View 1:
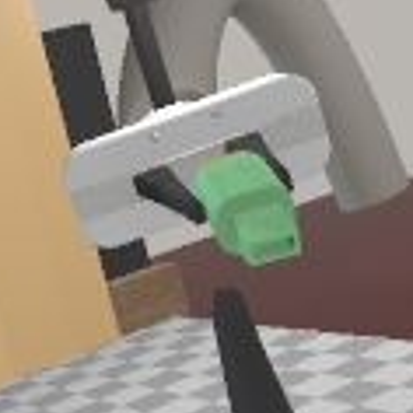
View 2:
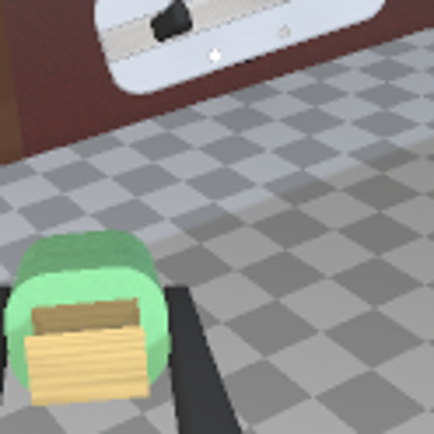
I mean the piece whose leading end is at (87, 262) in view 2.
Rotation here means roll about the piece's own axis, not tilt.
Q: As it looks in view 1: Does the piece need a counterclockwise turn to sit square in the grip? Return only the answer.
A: Yes

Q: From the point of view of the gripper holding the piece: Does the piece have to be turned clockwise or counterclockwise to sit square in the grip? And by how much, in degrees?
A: Clockwise, 5 degrees
